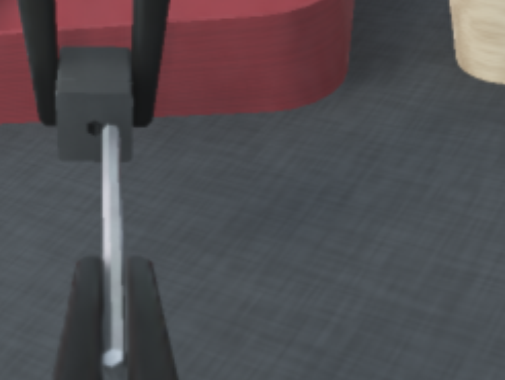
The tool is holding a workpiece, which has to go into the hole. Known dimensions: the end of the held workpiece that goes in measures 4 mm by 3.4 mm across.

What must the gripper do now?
Tilt the workpiece's tail end 2.4 degrees toward the viewer, pivoting on its leading end. Turn it 17.1 degrees clockwise, as seen from its tail end. Move the workpiece 3.7 mm to the left and 0.6 mm away from the viewer. Then push it straight in.
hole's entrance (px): [94, 128]
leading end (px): [110, 131]
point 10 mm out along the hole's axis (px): [94, 151]
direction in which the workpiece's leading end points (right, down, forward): [-0.07, -0.69, 0.72]
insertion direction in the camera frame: [-0.06, -0.66, 0.75]
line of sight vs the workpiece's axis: 32.9 degrees
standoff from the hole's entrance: 2.1 mm
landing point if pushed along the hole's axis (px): [110, 126]
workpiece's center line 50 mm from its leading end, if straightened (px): [111, 270]
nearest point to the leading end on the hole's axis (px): [94, 133]
